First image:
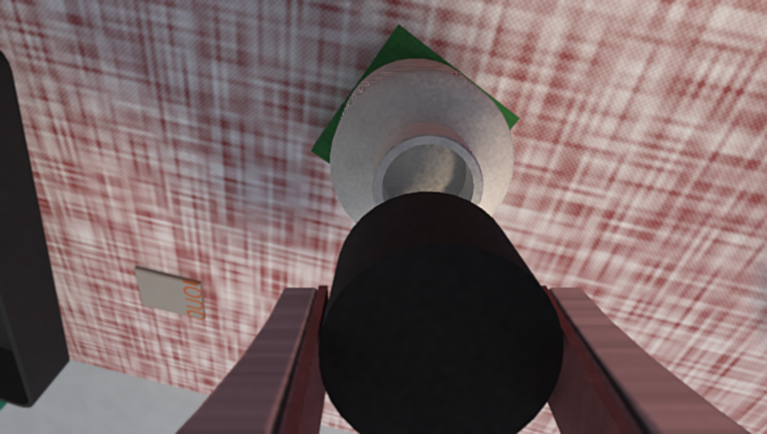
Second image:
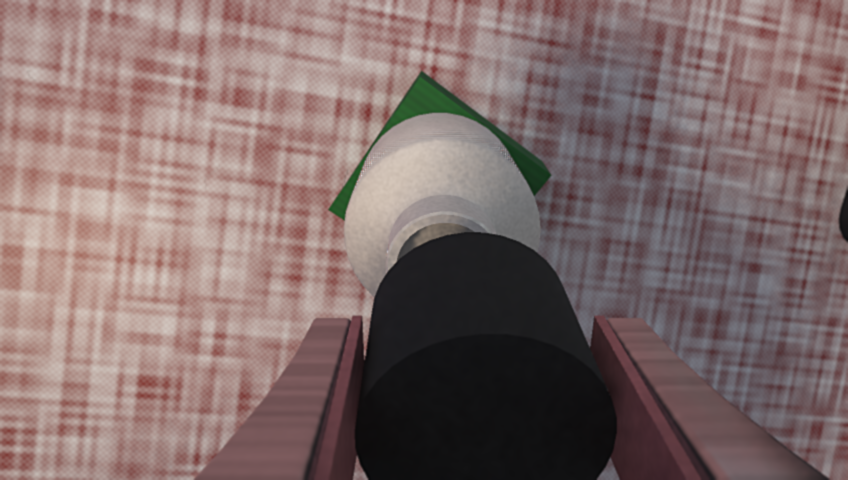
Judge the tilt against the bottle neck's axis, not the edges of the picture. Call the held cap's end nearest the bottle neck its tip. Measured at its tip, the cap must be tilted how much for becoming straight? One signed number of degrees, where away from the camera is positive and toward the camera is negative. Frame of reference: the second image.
+5°
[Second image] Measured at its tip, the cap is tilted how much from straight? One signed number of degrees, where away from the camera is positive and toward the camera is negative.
-5°
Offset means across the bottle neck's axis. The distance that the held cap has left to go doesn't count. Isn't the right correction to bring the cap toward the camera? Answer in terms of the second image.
No
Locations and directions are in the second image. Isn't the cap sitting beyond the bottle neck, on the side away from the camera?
No
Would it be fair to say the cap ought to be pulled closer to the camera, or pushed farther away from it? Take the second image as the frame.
pushed
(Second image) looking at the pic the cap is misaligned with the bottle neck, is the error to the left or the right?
to the right
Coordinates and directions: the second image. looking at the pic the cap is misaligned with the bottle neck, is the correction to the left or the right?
to the left
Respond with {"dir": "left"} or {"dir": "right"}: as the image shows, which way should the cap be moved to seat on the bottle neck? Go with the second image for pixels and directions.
{"dir": "left"}
